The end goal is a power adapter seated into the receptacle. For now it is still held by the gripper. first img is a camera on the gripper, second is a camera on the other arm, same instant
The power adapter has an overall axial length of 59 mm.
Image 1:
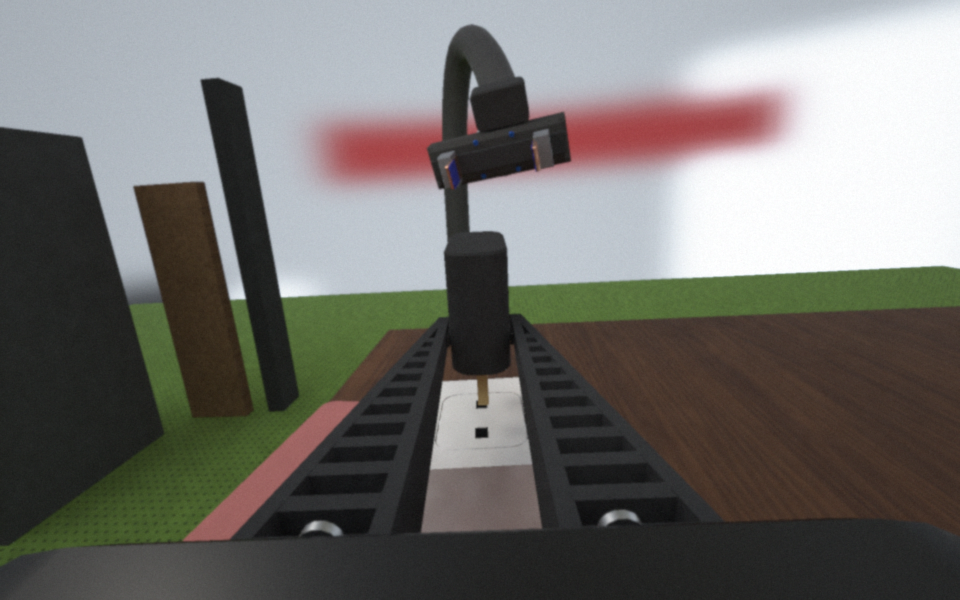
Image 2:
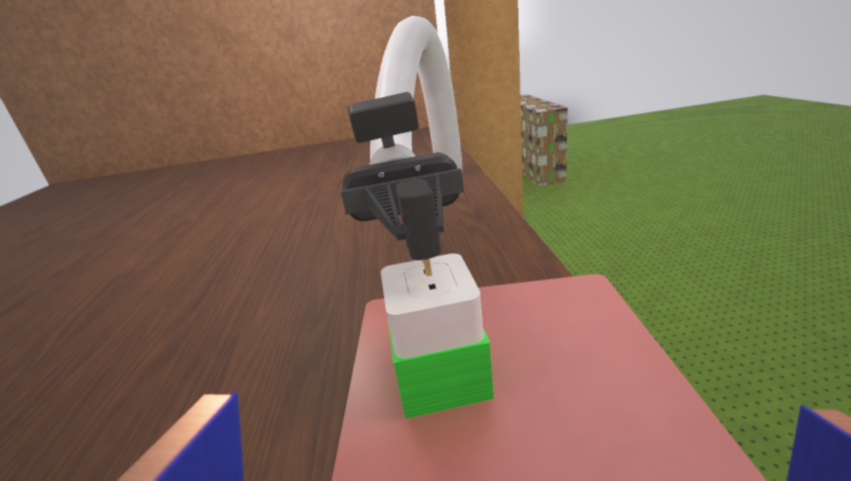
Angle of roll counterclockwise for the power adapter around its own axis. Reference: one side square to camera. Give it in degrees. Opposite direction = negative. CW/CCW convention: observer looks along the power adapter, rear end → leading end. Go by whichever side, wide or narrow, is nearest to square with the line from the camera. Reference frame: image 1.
-1

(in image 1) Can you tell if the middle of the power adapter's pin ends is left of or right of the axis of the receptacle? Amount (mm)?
right, 1.6 mm

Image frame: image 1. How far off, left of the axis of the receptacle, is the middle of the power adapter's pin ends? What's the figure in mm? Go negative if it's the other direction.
-1.6

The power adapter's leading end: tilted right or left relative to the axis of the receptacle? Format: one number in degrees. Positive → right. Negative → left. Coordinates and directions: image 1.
-1

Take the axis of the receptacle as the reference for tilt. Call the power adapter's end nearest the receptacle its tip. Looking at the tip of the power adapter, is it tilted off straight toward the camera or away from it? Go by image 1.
Away

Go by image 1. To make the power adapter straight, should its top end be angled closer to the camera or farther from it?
It should be angled farther from the camera.

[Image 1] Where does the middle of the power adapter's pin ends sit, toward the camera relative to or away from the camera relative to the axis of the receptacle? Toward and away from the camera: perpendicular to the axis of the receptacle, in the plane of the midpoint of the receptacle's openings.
away
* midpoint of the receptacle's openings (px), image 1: (481,417)
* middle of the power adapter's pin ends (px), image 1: (483,386)
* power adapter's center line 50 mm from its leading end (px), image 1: (477,265)
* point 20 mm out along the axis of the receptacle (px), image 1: (478,371)
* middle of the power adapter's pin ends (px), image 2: (426,267)
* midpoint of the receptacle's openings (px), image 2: (429,278)
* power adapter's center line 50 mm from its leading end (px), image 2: (415,200)
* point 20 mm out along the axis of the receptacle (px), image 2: (426,254)
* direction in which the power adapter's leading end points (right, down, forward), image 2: [0.15, 0.91, 0.38]
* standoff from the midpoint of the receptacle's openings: 11.8 mm
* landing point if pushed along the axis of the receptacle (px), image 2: (428,281)
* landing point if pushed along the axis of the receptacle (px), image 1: (485,412)
